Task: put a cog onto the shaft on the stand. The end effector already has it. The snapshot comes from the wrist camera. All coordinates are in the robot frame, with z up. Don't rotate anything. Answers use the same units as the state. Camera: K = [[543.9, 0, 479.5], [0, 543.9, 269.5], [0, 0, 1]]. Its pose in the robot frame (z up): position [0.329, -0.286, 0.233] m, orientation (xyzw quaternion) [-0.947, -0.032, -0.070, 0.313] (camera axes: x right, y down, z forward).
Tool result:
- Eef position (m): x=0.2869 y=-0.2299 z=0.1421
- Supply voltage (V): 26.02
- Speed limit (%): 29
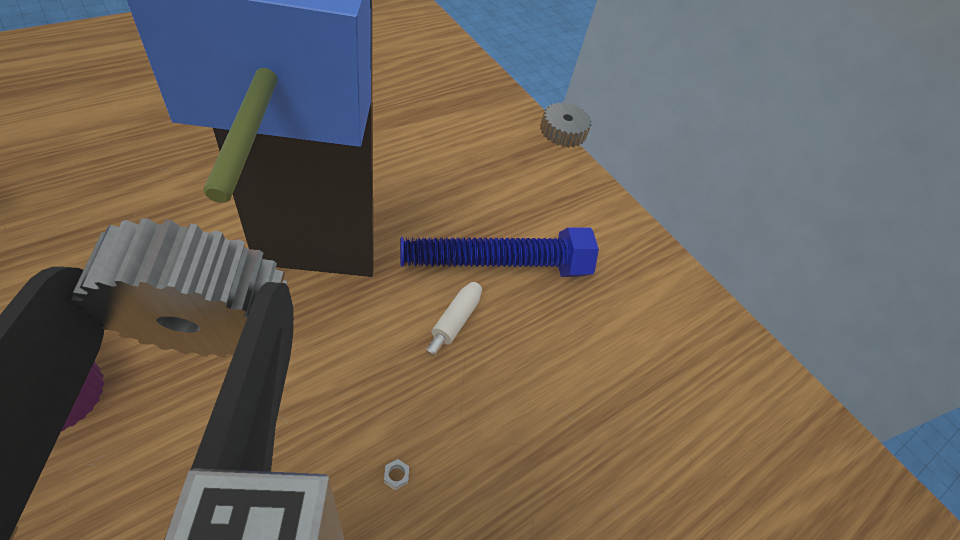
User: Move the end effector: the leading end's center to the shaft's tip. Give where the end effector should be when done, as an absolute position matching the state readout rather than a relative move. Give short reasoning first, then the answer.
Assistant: Now at x=0.2869 y=-0.2299 z=0.1421
Move by x=-0.0073 y=0.0282 z=-0.0105
x: 0.2869 - 0.0073 = 0.2796
y: -0.2299 + 0.0282 = -0.2017
z: 0.1421 - 0.0105 = 0.1316
Final answer: x=0.2796 y=-0.2017 z=0.1316
